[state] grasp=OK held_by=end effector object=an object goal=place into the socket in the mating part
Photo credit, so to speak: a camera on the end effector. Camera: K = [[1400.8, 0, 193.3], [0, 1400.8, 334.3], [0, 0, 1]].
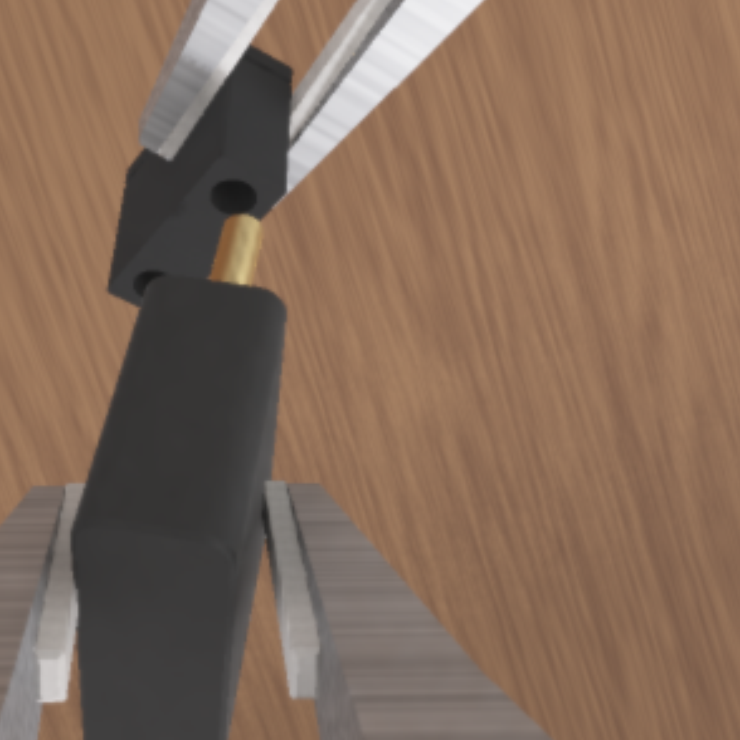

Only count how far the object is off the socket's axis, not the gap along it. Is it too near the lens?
Yes

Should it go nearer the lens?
No

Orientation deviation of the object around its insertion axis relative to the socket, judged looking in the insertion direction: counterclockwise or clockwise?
counterclockwise

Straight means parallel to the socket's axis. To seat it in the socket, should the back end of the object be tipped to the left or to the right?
right

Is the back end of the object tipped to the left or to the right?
left

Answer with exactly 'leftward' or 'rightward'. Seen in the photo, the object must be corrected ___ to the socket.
leftward

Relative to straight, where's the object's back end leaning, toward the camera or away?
It's leaning toward the camera.
